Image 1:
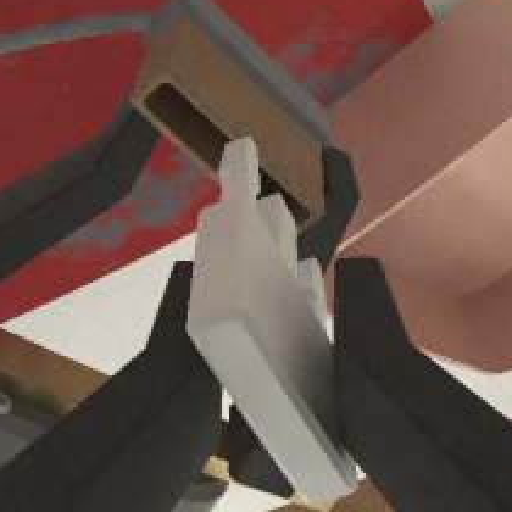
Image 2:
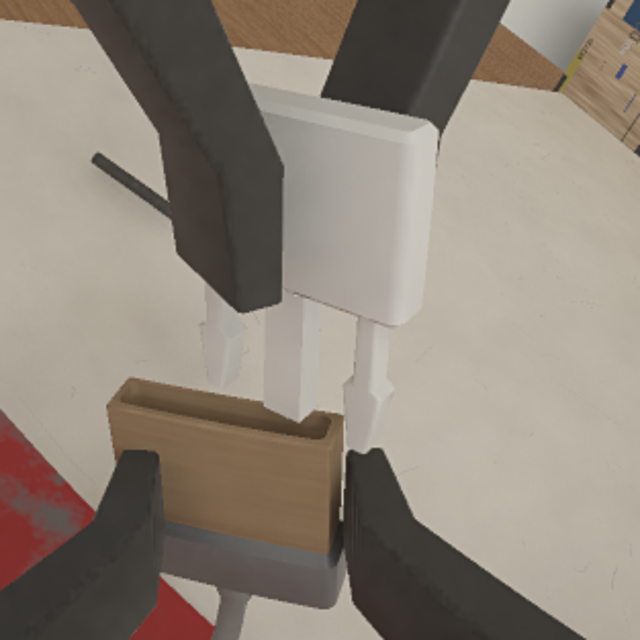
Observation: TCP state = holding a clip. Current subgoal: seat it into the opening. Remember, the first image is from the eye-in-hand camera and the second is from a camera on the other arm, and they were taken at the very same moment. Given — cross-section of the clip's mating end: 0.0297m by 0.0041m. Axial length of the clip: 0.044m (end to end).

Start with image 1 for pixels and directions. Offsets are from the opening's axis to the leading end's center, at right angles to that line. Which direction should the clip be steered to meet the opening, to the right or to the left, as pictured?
It should be steered to the left.

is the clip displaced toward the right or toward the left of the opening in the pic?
toward the right

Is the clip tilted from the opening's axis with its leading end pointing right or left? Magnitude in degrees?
1.9 degrees left

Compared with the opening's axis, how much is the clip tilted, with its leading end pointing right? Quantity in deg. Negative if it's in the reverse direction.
-1.9

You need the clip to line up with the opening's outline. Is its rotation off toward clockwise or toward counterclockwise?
It's off toward clockwise.

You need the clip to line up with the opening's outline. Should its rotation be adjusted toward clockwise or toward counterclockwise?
It should be adjusted toward counterclockwise.

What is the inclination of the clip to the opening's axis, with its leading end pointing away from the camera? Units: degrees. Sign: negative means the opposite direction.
-1.0

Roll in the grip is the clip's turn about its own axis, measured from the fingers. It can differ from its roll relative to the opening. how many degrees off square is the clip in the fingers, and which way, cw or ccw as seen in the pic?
23.1° ccw

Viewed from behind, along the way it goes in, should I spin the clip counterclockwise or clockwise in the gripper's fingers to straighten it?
clockwise

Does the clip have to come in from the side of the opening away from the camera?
Yes

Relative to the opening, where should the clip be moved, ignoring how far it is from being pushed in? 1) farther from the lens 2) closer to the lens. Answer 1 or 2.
2
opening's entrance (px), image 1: [228, 160]
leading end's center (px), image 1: [274, 210]
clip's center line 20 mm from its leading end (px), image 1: [275, 292]
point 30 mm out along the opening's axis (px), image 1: [211, 278]
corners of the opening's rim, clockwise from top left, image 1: [139, 102], [166, 79], [313, 214], [286, 235]
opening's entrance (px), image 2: [222, 410]
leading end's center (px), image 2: [289, 410]
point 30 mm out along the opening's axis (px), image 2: [210, 221]
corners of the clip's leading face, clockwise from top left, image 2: [206, 382], [224, 369], [381, 438], [364, 454]
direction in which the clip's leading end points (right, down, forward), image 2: [-0.01, 0.95, 0.31]
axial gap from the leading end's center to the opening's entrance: 2 mm
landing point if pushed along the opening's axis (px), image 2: [290, 422]
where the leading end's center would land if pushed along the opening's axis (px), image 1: [274, 202]
